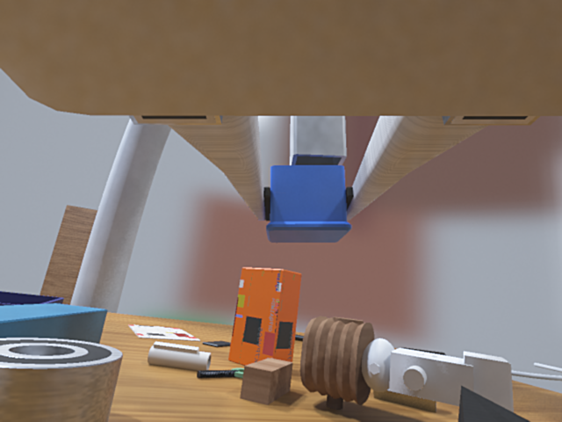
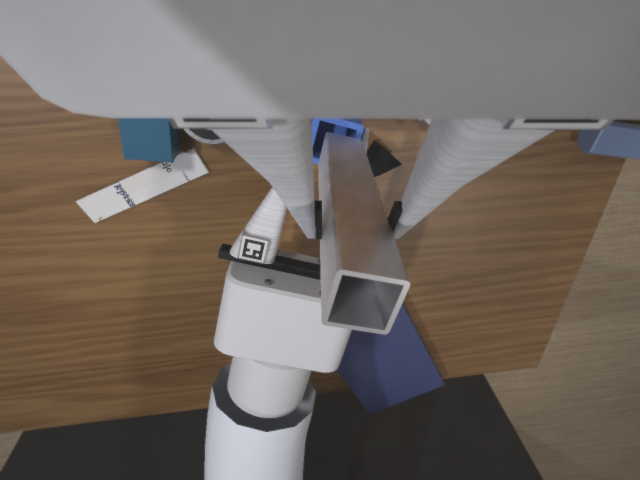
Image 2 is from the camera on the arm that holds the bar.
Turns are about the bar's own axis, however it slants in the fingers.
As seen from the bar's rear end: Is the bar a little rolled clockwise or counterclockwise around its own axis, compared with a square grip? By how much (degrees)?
clockwise, 12.7°
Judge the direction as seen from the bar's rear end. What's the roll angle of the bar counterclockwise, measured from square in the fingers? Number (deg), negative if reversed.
-12.7
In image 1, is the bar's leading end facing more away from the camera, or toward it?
toward
